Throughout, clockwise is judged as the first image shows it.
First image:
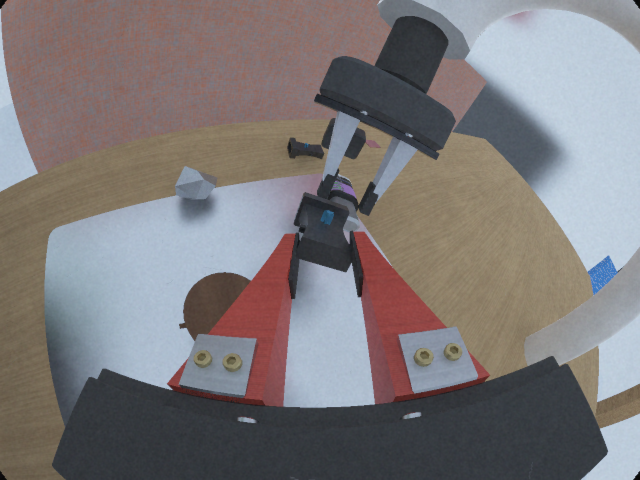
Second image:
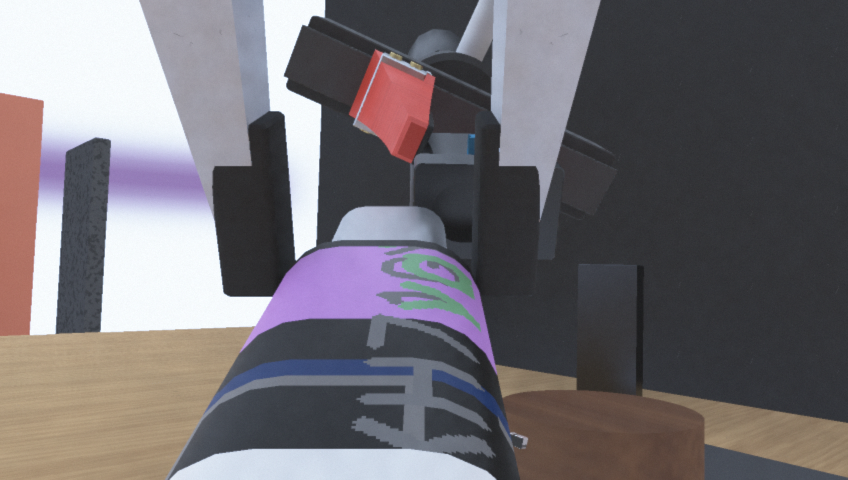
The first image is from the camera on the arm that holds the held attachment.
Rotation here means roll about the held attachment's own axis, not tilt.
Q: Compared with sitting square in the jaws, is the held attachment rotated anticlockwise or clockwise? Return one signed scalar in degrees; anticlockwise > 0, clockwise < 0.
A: -22.7

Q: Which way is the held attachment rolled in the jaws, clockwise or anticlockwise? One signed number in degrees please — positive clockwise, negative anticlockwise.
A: +22.7
